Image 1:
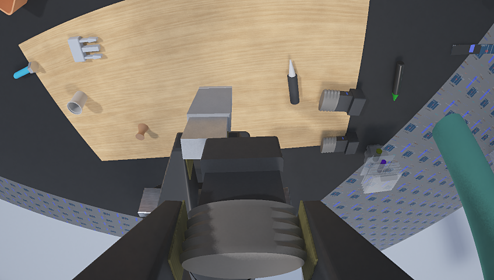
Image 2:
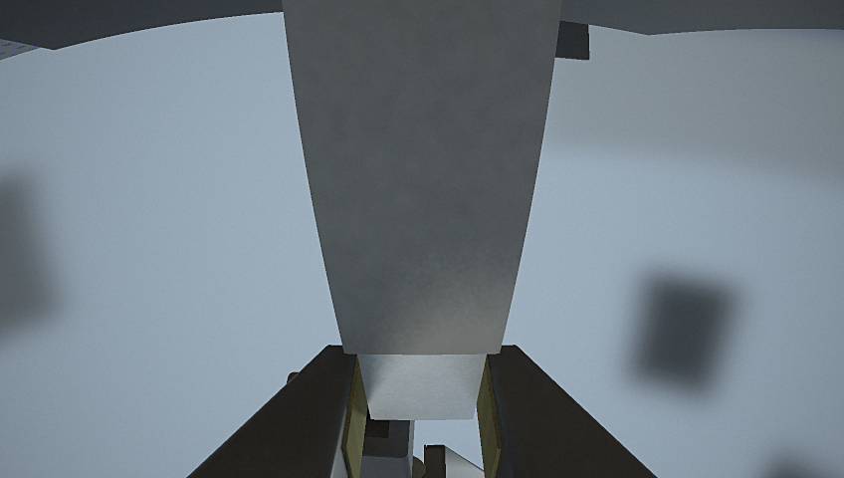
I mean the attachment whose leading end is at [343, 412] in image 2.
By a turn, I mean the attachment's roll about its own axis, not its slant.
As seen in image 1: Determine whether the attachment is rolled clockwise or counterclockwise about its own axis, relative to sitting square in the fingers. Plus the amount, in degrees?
Counterclockwise, 2°

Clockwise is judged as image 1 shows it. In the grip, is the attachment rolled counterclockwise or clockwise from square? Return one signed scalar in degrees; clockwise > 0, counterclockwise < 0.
-2

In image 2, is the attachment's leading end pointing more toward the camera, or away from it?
Toward
